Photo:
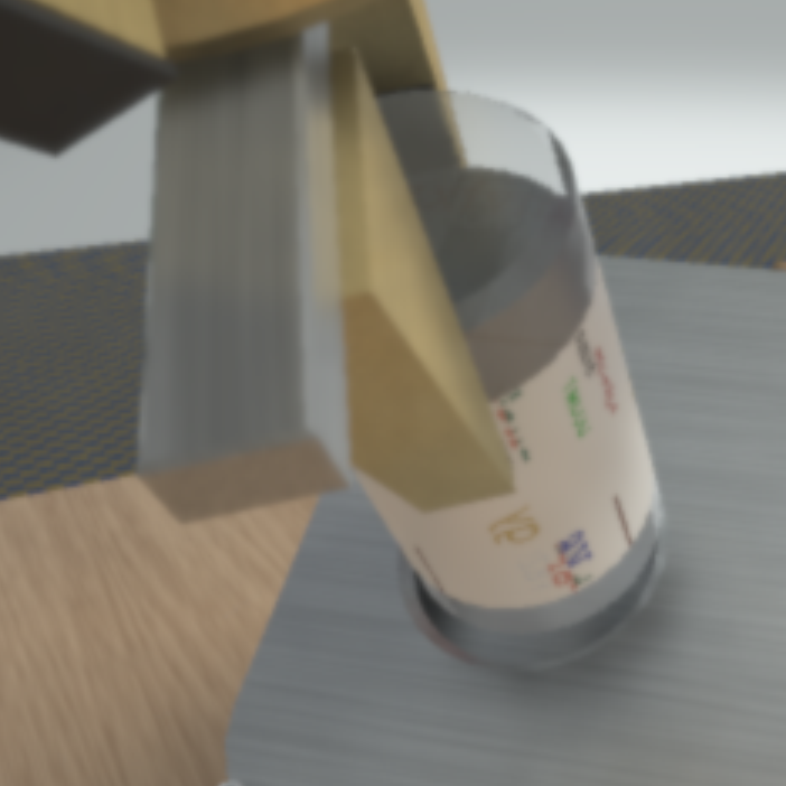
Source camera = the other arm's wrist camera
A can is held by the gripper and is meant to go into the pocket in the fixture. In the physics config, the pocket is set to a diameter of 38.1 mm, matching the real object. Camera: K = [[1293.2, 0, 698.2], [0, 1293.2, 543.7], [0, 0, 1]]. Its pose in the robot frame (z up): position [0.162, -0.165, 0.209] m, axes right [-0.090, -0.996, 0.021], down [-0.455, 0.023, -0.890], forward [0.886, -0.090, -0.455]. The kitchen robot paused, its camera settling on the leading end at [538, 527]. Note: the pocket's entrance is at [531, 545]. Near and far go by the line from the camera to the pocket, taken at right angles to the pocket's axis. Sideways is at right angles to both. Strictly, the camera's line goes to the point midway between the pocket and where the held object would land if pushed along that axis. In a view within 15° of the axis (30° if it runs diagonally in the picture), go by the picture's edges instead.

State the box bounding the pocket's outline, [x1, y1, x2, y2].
[410, 442, 654, 658]
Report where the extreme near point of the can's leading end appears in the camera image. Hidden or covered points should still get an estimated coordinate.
[578, 615]
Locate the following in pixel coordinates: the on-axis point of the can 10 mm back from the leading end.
[522, 490]
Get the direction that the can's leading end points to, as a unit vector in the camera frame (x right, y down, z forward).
[0.11, 0.50, 0.86]
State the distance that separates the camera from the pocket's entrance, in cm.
19.9 cm
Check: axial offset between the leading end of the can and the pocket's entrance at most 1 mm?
no
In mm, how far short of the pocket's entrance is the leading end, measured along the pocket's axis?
10.3 mm
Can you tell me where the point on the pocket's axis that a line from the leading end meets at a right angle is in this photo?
[515, 510]
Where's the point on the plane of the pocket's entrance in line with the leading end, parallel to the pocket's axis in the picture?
[554, 561]
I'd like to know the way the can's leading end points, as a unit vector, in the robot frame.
[0.53, -0.18, -0.83]
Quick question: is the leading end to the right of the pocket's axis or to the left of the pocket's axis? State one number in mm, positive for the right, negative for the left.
2.1
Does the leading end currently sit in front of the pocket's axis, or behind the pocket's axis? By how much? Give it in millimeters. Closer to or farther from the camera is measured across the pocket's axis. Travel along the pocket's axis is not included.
in front, 4.3 mm
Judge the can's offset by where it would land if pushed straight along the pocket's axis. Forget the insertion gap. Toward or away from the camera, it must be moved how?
Away from the camera
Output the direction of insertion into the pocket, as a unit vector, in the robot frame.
[0.53, -0.18, -0.83]
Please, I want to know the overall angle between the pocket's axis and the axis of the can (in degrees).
0 degrees
